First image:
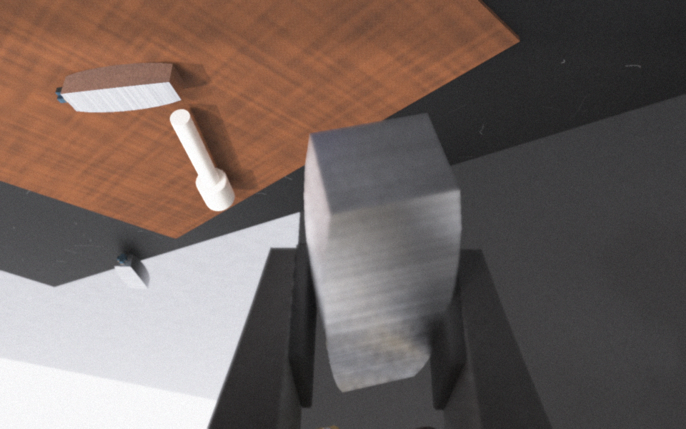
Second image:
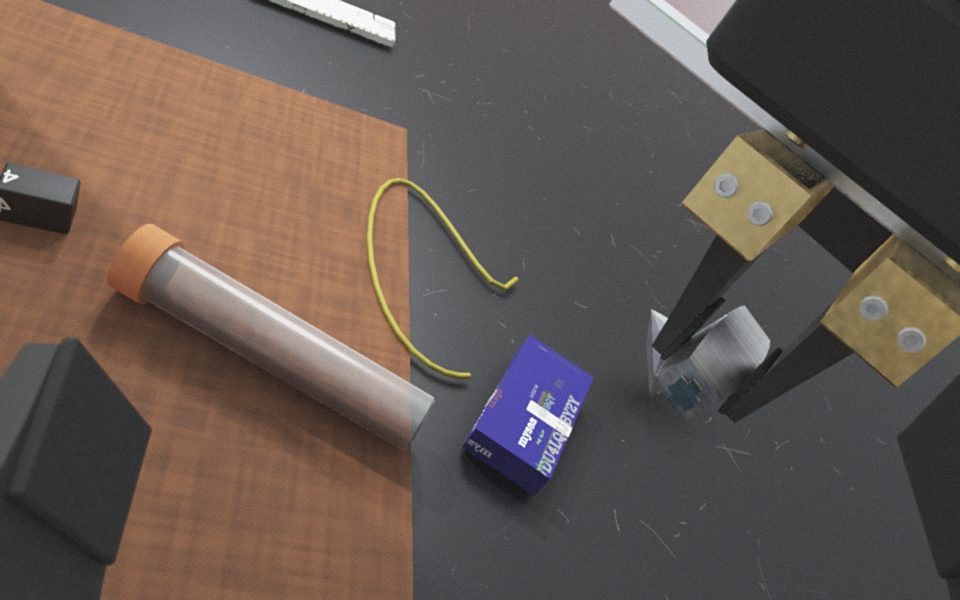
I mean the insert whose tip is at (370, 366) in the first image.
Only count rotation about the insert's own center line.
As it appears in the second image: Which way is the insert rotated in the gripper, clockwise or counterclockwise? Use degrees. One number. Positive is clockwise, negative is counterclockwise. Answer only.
13
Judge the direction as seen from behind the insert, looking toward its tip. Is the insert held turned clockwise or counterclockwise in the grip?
Counterclockwise
